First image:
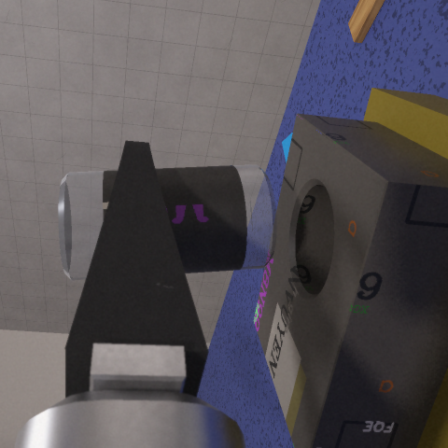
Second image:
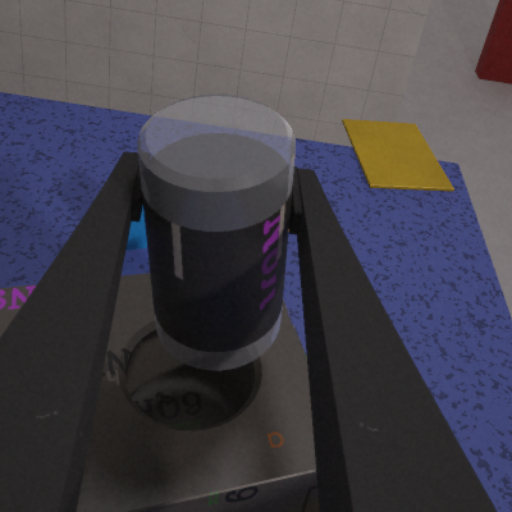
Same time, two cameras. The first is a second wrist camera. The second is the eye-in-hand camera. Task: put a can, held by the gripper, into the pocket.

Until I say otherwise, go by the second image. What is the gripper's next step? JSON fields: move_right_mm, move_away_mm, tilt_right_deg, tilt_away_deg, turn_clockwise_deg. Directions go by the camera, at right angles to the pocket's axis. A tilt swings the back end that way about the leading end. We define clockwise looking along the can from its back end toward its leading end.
{"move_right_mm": -6.2, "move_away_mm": -3.1, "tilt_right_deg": 6, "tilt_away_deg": 6, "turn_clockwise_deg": 0}
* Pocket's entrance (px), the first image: (308, 238)
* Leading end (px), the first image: (262, 215)
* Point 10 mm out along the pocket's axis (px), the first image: (282, 236)
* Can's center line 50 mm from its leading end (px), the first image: (123, 223)
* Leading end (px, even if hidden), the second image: (218, 319)
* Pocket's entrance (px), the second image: (191, 366)
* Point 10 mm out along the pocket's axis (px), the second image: (194, 344)
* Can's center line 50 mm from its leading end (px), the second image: (217, 195)
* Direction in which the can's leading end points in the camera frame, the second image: [-0.06, 0.79, 0.61]
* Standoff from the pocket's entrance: 18 mm
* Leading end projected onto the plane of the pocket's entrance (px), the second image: (212, 360)
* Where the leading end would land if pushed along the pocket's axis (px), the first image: (311, 220)
